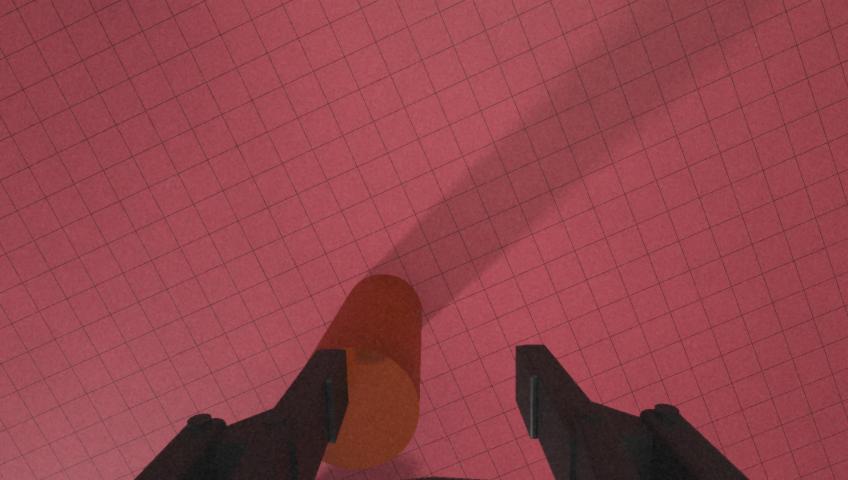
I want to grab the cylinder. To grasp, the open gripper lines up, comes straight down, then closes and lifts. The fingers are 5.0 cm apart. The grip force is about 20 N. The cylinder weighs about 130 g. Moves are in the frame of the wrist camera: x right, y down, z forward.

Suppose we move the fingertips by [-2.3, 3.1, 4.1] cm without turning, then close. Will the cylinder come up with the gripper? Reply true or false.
false

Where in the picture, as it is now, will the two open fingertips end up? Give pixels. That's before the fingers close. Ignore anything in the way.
[304, 426] and [434, 423]
